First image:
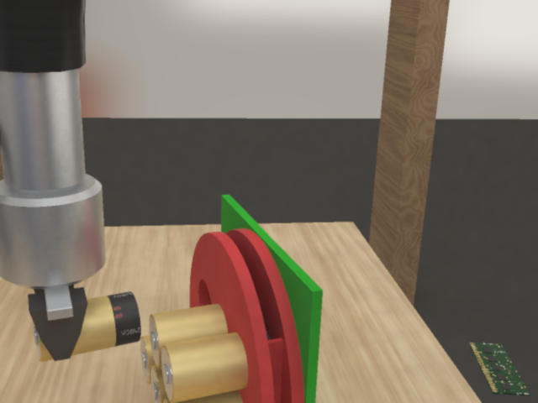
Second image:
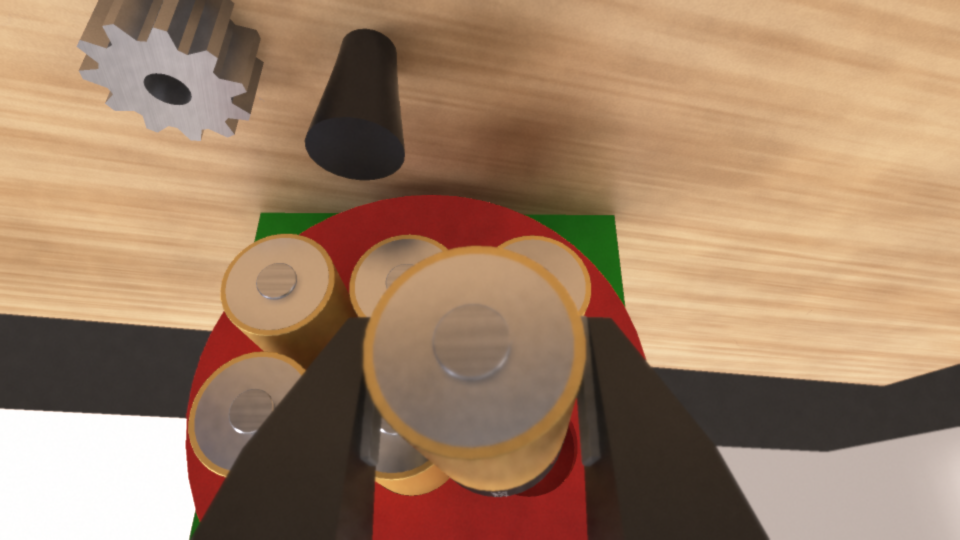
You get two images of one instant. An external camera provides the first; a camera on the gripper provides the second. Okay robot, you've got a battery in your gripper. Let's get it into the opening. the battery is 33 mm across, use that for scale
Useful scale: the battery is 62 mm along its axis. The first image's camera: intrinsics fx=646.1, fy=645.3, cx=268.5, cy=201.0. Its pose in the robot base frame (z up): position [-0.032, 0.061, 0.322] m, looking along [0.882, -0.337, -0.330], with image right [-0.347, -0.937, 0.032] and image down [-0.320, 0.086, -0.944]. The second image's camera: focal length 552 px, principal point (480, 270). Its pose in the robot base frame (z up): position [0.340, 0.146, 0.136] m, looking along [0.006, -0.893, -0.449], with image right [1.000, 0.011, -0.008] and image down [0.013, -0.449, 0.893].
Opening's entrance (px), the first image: (204, 302)
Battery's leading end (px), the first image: (134, 316)
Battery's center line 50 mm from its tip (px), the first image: (55, 331)
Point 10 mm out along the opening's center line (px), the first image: (190, 305)
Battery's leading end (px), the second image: (496, 424)
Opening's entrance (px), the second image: (527, 442)
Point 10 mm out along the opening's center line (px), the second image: (529, 436)
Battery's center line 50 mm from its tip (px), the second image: (478, 364)
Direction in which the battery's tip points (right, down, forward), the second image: [0.09, 0.45, 0.89]
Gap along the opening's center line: 50.4 mm
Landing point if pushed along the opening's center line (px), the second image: (492, 455)
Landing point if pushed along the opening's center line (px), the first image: (209, 305)
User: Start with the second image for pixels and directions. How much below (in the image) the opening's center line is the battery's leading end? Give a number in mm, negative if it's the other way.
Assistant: +4.1
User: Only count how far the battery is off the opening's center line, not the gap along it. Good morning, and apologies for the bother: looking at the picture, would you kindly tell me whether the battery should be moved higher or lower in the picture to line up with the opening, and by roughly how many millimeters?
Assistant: Higher, by 4.1 mm
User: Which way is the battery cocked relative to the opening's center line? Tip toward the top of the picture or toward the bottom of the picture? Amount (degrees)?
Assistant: 0°
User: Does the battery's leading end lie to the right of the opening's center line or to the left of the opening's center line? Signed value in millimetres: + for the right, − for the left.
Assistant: -11.5
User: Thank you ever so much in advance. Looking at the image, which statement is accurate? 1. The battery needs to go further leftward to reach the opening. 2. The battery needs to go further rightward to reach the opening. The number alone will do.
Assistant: 2
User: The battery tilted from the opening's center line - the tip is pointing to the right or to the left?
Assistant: Right
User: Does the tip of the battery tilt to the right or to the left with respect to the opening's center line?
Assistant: Right
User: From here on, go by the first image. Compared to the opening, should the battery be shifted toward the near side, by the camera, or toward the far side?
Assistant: Toward the far side, 12.0 mm.
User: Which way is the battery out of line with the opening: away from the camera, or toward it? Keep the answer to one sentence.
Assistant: It is out of line toward the camera.
